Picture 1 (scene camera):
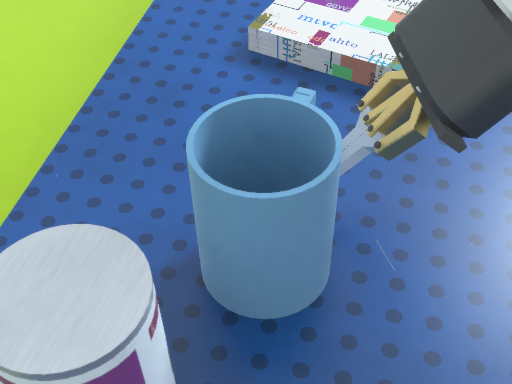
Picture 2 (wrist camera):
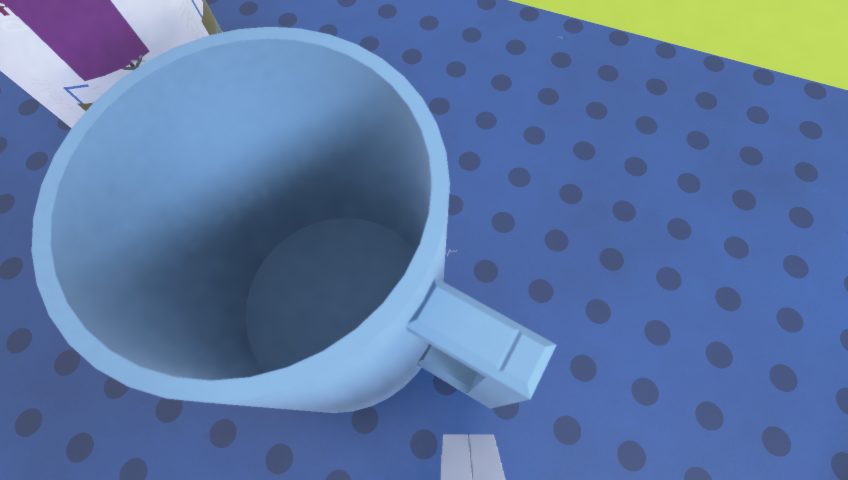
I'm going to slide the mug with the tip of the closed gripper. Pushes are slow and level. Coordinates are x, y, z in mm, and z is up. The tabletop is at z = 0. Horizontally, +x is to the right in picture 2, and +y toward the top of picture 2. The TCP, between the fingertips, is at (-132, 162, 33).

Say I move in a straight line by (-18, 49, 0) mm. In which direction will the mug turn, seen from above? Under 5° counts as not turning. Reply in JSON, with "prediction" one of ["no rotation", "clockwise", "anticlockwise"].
{"prediction": "anticlockwise"}

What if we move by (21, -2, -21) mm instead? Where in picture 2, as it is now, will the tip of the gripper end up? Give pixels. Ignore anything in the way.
(527, 449)

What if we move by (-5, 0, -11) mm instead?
(448, 444)

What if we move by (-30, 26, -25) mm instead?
(380, 366)

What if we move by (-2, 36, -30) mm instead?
(453, 339)

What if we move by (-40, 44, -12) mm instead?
(350, 310)
